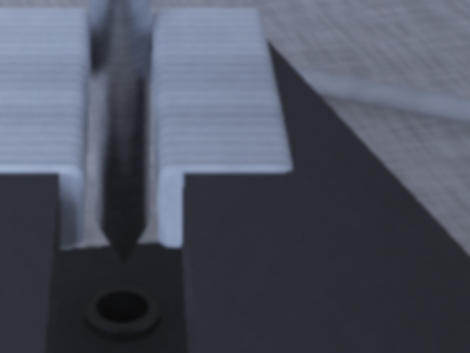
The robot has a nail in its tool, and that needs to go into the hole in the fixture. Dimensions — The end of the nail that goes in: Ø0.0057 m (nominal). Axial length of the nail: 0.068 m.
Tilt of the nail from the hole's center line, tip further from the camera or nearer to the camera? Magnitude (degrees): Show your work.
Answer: If it were straight, the nail would be seen about 56° from end-on
It's seen about 30° from end-on
Its top leans 56 - 30 = 26° nearer to the camera, so its tip points further from the camera
So: 26 degrees further
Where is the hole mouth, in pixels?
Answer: (122, 306)
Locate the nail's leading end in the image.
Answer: (123, 258)
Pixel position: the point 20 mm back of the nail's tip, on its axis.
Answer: (122, 157)
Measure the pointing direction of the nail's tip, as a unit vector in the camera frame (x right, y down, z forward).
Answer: [0.01, 0.67, 0.74]
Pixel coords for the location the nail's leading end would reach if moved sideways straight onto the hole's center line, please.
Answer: (122, 258)
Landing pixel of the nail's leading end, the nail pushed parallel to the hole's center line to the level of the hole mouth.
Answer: (123, 306)
